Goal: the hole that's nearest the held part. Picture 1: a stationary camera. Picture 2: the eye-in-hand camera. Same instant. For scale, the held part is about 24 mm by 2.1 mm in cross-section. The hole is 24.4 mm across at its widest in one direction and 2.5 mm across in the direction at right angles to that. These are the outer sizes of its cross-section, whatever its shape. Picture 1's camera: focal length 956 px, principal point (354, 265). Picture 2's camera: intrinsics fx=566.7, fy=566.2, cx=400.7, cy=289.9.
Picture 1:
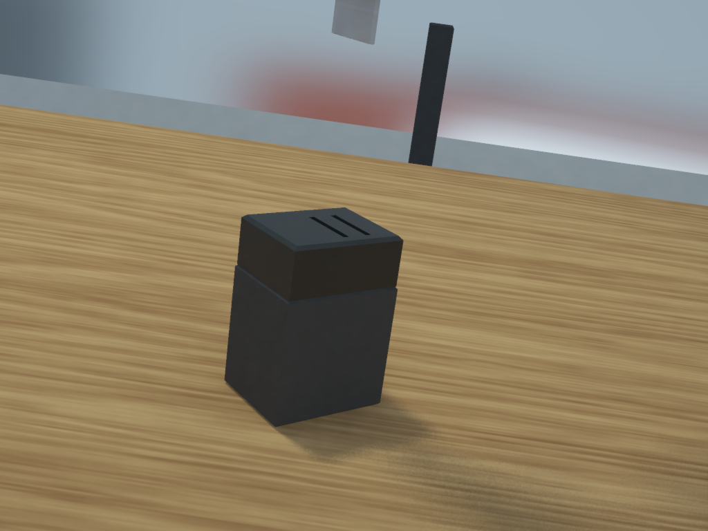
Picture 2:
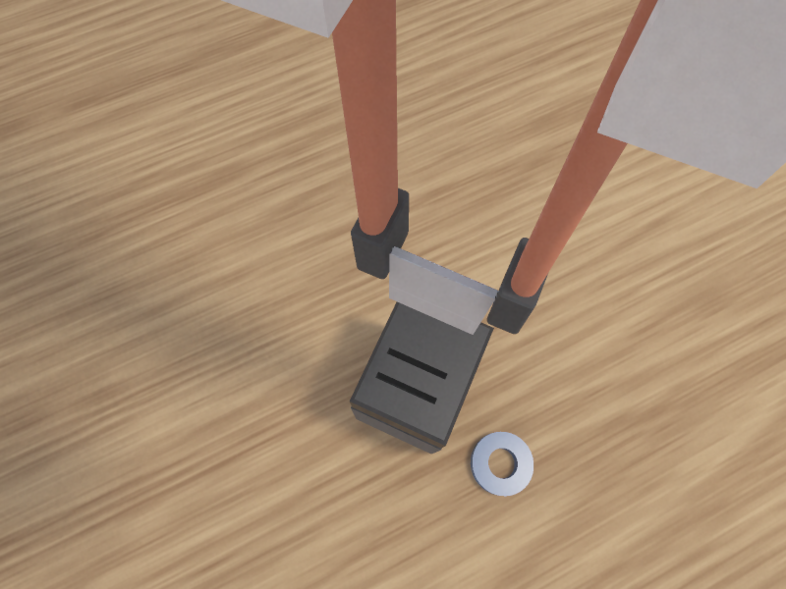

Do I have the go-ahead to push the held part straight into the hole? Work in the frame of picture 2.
Yes. It's lined up and straight, so guide it straight in.
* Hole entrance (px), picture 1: (328, 226)
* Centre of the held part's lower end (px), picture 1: (352, 38)
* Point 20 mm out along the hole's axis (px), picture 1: (335, 176)
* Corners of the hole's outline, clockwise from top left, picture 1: (308, 217), (314, 216), (349, 236), (343, 237)
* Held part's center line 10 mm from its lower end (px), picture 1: (356, 10)
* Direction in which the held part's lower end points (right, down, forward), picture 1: [-0.13, 0.93, 0.33]
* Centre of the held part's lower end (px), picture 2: (432, 313)
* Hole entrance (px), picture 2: (417, 363)
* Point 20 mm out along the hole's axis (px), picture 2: (420, 352)
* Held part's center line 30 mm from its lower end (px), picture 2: (443, 275)
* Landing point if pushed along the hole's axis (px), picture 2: (417, 363)
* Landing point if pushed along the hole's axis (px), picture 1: (328, 226)
